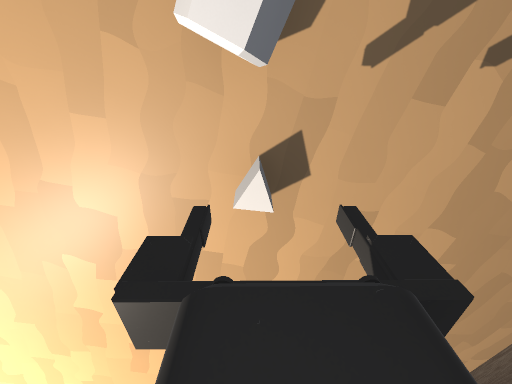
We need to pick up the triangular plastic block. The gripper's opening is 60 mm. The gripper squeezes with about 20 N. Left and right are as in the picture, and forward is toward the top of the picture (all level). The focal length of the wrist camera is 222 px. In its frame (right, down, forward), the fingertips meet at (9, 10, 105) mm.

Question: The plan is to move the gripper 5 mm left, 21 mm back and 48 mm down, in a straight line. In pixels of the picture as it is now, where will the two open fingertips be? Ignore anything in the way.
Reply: (217, 198) and (302, 198)

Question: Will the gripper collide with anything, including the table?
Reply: No

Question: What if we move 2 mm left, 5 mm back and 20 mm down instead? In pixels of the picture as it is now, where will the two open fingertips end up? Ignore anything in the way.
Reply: (214, 201) and (320, 200)

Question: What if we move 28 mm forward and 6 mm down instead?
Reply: (206, 152) and (344, 152)
